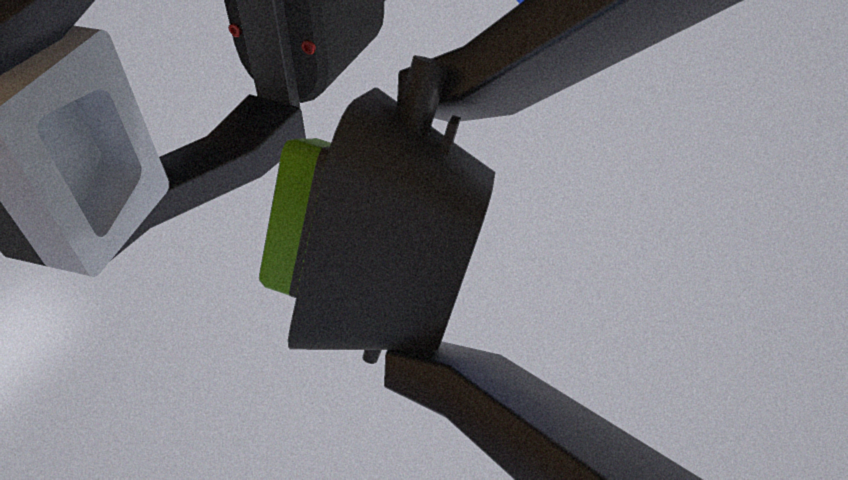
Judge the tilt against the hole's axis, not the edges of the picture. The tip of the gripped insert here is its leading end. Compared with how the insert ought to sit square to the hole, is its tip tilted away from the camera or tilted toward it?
Toward it
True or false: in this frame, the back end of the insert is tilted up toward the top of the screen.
False
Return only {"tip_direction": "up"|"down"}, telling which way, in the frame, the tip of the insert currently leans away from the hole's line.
{"tip_direction": "up"}
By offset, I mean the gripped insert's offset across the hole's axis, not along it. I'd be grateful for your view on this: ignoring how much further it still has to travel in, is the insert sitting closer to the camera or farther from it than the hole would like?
closer
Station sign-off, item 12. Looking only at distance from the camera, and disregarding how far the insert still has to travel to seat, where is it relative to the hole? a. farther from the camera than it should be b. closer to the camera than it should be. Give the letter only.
b
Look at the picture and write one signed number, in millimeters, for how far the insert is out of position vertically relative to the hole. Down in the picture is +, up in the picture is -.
+2 mm
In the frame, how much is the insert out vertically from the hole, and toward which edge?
2 mm, toward the bottom edge
